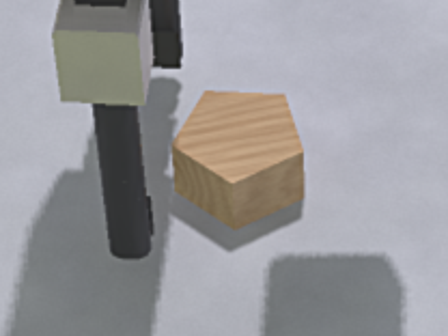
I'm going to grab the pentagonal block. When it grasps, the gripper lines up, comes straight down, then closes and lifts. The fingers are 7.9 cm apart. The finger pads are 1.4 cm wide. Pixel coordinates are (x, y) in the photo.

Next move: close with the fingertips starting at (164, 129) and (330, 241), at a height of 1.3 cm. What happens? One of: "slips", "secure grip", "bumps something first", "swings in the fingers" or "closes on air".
secure grip
